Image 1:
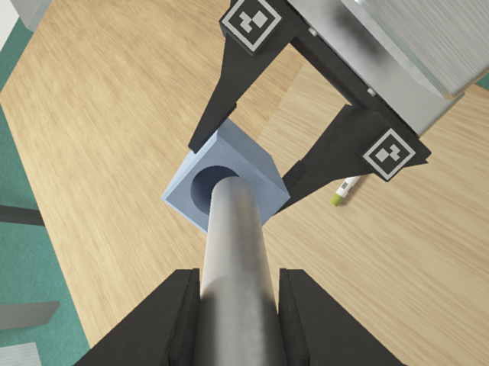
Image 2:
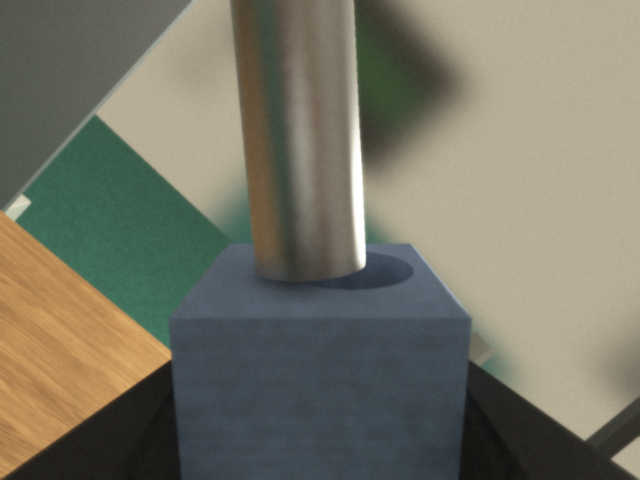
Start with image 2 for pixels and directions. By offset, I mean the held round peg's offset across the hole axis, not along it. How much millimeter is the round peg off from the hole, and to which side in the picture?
6.2 mm to the left

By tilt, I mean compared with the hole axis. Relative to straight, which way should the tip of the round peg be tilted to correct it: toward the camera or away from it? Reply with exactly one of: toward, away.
away

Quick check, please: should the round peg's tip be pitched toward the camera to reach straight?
No

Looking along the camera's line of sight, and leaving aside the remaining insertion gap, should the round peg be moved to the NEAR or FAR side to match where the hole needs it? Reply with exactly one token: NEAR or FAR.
FAR

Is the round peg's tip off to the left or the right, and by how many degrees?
The right, 4°

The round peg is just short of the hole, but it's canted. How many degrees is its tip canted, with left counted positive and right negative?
-4°

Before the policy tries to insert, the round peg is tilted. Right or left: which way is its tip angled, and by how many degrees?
Right, 4 degrees
